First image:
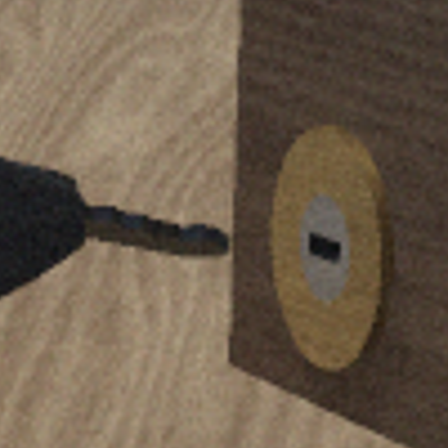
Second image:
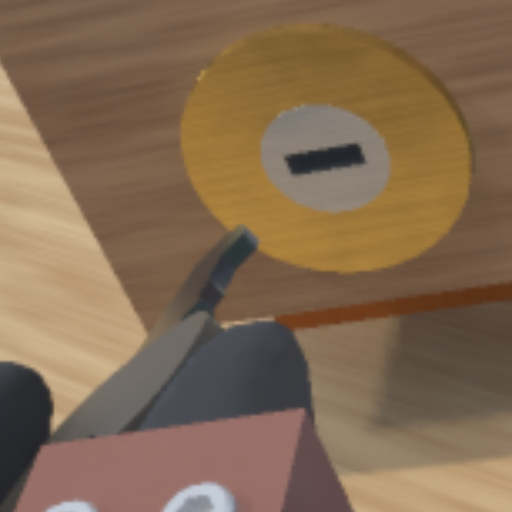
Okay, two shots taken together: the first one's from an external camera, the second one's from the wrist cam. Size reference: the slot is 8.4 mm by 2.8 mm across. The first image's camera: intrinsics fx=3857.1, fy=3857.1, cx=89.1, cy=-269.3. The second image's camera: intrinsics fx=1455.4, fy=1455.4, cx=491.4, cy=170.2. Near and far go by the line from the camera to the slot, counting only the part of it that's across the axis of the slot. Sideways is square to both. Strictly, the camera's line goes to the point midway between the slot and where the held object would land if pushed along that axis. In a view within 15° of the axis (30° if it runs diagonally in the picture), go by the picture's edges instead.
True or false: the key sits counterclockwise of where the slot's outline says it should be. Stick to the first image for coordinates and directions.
True.
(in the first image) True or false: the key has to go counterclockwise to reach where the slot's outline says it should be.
False.
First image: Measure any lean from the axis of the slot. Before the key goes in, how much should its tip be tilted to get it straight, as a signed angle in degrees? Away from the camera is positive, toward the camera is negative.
-5°
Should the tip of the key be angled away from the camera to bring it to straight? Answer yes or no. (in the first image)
no
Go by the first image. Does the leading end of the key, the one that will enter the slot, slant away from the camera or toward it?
away
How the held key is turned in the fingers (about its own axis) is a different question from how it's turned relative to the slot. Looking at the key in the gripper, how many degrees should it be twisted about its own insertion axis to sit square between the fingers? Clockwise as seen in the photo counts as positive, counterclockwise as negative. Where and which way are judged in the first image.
27°
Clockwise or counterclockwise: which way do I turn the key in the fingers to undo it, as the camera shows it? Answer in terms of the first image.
clockwise
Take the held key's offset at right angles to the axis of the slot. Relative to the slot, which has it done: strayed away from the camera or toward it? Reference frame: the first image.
away
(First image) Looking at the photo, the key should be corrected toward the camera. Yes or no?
Yes
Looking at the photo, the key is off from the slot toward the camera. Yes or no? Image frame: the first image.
No
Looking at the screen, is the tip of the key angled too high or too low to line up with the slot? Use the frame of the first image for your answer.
Too low
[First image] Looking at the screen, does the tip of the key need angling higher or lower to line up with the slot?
Higher
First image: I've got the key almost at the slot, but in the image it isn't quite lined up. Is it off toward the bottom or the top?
top
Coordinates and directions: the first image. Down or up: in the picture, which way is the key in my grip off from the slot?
up
